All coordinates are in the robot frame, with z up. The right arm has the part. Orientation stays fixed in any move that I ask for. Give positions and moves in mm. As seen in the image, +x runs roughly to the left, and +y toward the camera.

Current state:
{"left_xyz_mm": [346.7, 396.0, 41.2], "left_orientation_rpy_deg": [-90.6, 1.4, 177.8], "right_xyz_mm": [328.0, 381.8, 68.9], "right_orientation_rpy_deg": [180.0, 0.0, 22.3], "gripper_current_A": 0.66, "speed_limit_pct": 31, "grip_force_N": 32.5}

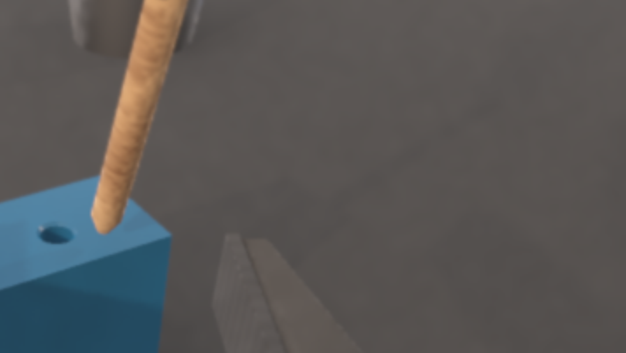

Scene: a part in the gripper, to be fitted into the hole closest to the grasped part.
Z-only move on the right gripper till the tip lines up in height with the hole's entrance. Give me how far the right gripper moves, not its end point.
[0.0, 0.0, -2.7]
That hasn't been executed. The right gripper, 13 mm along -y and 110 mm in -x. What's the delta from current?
[-110.0, -13.0, 0.0]
